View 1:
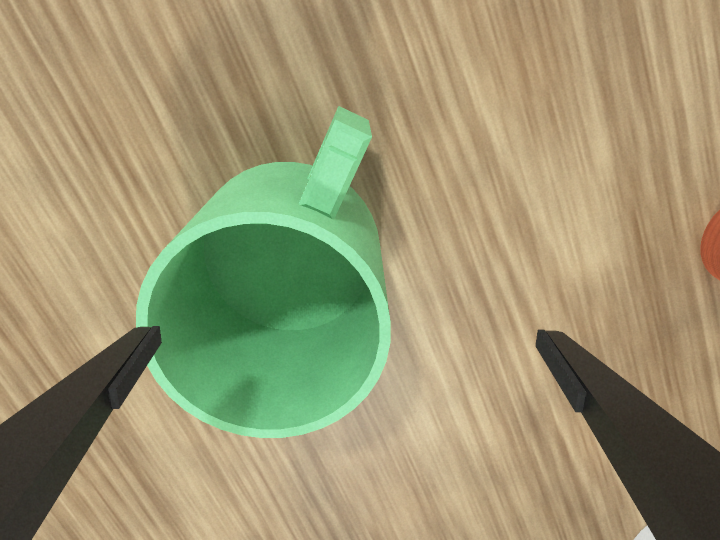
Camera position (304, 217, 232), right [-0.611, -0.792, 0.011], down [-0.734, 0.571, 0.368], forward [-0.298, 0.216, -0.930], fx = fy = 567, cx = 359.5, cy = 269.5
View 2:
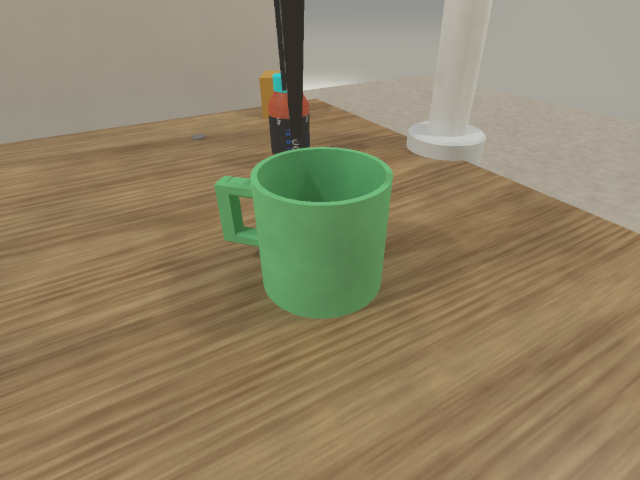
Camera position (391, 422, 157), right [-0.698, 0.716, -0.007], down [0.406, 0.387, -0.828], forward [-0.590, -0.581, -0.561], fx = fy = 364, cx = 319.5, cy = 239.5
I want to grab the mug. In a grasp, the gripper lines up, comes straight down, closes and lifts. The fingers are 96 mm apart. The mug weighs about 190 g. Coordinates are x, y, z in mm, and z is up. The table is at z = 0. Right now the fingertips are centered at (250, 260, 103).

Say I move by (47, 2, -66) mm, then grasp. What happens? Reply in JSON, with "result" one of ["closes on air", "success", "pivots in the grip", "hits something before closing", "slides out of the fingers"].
{"result": "success"}

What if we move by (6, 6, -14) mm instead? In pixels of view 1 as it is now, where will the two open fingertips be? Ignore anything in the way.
(146, 306) and (492, 309)

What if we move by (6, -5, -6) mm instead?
(165, 294) and (534, 298)

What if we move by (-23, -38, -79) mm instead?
(341, 222) and (590, 225)

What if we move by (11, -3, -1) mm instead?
(138, 295) and (521, 299)

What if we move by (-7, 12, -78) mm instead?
(214, 268) and (459, 271)

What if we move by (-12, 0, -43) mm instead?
(227, 297) and (515, 300)
